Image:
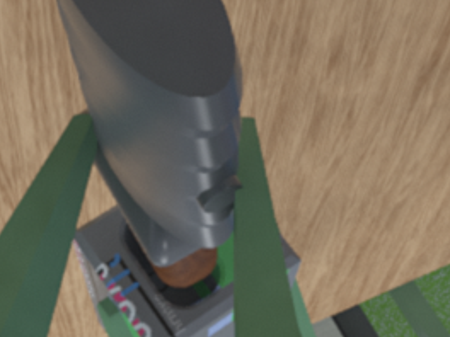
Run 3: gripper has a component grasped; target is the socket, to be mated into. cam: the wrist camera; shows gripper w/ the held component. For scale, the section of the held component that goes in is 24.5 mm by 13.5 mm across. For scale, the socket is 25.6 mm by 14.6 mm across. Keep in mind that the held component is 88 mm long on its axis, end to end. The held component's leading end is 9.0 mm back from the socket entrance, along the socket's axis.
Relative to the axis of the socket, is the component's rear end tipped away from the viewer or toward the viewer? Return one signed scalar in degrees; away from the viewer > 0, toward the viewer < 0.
-1
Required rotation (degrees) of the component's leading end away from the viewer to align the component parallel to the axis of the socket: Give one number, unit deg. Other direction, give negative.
-1
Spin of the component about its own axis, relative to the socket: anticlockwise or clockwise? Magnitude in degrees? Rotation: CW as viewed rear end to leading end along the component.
5 degrees clockwise
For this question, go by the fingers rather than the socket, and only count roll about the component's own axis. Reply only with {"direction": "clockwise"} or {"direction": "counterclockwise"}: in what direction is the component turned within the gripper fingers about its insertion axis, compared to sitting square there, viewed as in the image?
{"direction": "counterclockwise"}
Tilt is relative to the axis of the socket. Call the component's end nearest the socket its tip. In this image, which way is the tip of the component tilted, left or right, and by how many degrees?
Right, 2 degrees
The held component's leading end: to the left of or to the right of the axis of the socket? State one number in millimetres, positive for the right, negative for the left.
0
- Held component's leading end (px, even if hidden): (170, 235)
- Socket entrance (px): (171, 252)
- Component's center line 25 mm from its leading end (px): (163, 187)
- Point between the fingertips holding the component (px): (165, 130)
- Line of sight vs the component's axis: 21 degrees
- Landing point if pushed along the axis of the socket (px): (170, 250)
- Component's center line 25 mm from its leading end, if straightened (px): (168, 184)
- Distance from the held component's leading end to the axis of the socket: 1 mm
